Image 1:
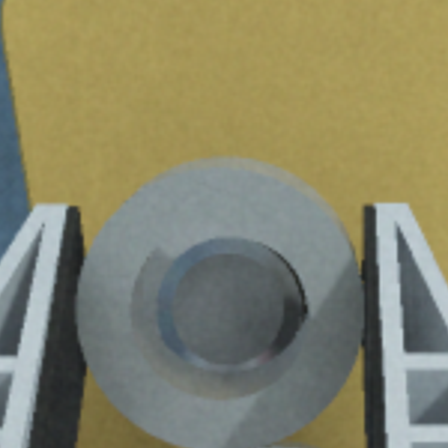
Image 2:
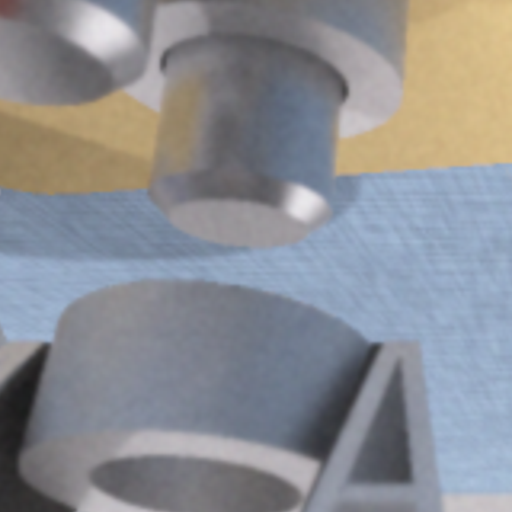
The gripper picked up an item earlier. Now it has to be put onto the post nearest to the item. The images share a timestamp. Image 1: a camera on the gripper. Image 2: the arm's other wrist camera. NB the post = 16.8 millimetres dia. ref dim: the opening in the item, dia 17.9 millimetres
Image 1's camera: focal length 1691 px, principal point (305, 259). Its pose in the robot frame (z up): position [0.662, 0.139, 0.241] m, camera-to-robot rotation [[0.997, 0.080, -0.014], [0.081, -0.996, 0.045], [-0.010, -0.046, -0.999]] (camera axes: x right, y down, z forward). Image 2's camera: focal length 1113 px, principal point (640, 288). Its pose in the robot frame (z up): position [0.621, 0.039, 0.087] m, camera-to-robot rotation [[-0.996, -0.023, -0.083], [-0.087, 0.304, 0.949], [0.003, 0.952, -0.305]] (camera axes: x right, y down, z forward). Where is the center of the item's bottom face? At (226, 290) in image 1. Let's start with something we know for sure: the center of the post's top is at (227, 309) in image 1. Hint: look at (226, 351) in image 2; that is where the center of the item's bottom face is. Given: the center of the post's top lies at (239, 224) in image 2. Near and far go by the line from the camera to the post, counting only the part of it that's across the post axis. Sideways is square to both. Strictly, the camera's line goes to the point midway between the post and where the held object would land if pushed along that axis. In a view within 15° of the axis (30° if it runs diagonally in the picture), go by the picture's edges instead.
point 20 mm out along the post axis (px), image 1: (216, 305)
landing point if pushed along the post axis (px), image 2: (240, 231)
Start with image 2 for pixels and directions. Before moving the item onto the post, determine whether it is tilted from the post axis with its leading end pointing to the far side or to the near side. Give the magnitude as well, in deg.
10 deg to the far side
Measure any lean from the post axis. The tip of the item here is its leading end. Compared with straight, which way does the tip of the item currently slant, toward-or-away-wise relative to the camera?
Away from the camera
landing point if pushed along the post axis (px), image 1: (232, 293)
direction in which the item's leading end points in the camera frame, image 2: [0.00, -0.88, 0.48]
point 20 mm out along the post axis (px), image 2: (216, 432)
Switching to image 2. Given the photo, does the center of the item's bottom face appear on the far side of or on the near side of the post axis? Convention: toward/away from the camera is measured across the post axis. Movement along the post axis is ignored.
far side
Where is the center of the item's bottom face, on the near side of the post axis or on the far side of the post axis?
far side
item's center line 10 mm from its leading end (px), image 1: (222, 305)
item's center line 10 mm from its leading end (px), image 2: (206, 452)
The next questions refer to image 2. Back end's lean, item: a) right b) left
b
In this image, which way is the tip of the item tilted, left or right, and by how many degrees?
Right, 4 degrees
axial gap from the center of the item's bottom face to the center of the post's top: 12.1 mm
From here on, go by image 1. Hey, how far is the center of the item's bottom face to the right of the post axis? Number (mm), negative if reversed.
0.6
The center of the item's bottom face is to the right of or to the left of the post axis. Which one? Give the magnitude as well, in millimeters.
0.6 mm right
